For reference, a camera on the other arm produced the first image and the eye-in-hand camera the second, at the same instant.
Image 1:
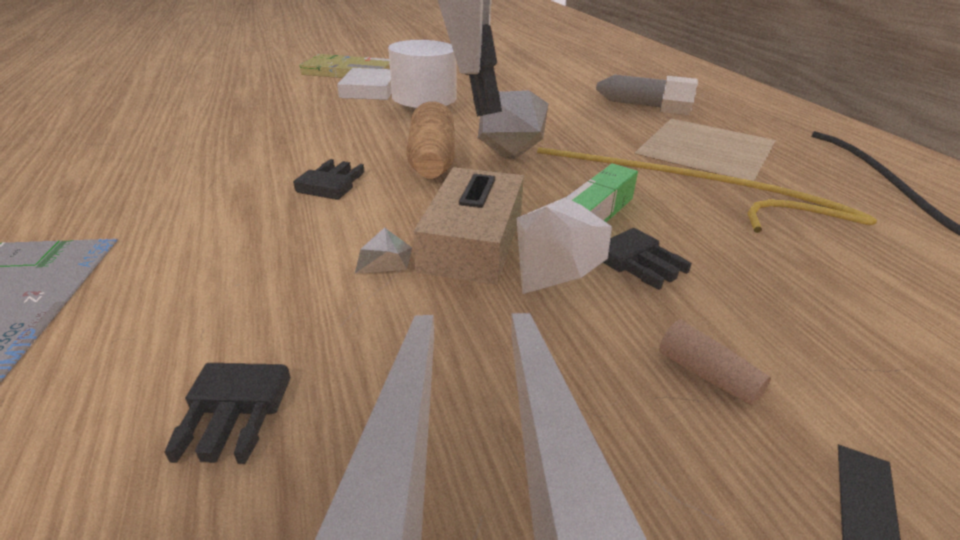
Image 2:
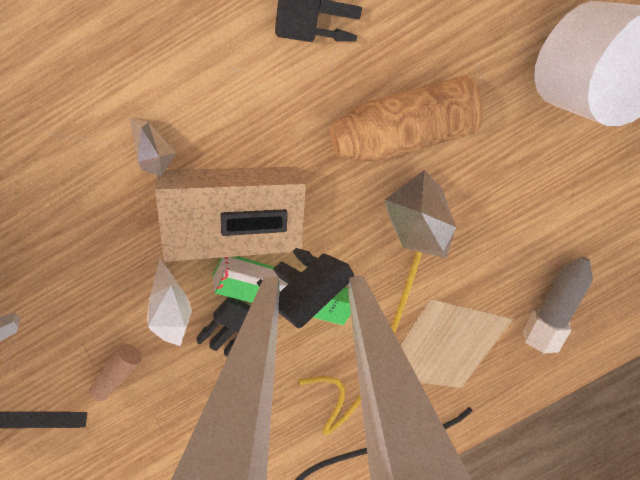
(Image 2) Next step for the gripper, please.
Tilt the grasped workpiece's rear end 19.3° left and 12.6° to the far side, pivoting on its leading end. Turn it 30.6° clockwise, as seen from its rear end. Move the grasped workpiece 5 mm left and 5 mm to the near side. Then push it straight in.

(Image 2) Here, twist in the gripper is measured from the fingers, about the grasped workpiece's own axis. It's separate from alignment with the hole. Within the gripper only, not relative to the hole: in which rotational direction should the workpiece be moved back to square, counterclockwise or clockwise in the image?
Clockwise

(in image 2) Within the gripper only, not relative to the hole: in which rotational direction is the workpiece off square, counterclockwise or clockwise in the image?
Counterclockwise
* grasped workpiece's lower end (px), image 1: x=489, y=114
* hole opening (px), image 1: x=477, y=187
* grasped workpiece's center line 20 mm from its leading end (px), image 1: x=481, y=72
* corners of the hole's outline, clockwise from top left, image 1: x=476, y=175, x=490, y=177, x=478, y=201, x=464, y=199
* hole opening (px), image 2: x=254, y=223
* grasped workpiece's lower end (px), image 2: x=280, y=269
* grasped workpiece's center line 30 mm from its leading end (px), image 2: x=312, y=288
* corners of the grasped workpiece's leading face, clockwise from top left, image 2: x=255, y=282, x=296, y=247, x=302, y=256, x=263, y=291
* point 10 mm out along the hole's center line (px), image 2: x=257, y=233
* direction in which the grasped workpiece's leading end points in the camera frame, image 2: [-0.51, -0.21, 0.83]
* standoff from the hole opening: 38 mm
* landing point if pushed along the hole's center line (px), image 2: x=267, y=229
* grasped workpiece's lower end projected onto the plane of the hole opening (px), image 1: x=486, y=183
